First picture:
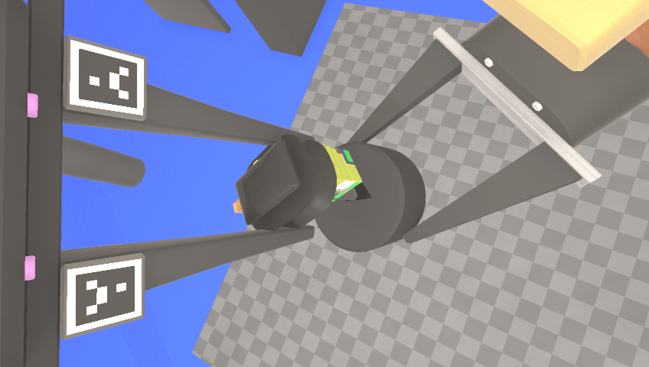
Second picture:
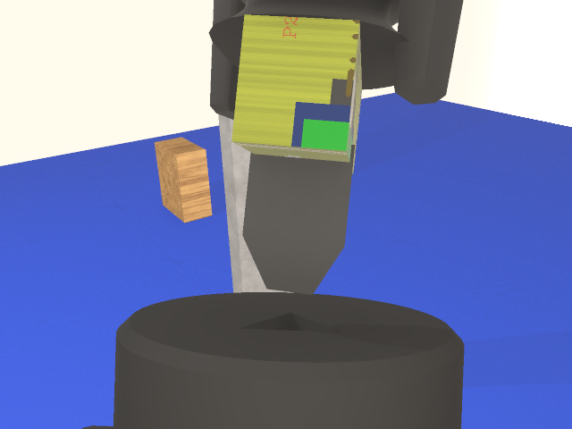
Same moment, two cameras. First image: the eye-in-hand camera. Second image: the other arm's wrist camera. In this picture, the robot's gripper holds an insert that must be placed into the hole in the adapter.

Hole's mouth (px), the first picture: (357, 190)
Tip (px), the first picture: (351, 190)
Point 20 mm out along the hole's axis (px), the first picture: (336, 190)
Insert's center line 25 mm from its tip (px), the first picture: (321, 188)
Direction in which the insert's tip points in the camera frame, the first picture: [0.64, 0.06, 0.76]
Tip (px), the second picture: (291, 290)
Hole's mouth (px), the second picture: (290, 323)
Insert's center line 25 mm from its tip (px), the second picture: (305, 151)
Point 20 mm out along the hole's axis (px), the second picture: (294, 212)
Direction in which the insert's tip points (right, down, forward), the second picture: [-0.10, 0.99, 0.01]
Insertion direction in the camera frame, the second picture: [-0.03, 1.00, 0.01]
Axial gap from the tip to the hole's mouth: 6 mm
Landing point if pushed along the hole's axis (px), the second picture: (290, 323)
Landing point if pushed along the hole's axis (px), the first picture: (357, 190)
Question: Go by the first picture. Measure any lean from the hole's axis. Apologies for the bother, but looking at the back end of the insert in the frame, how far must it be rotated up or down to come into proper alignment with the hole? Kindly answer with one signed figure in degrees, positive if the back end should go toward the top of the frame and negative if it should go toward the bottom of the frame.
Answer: -3°
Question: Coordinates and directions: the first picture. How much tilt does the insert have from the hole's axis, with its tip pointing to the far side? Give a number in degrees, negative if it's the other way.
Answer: -3
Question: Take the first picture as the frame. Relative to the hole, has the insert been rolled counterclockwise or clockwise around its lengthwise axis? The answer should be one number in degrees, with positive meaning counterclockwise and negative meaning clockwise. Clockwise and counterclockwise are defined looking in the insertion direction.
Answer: -8
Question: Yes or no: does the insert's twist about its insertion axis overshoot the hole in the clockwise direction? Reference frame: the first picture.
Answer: Yes
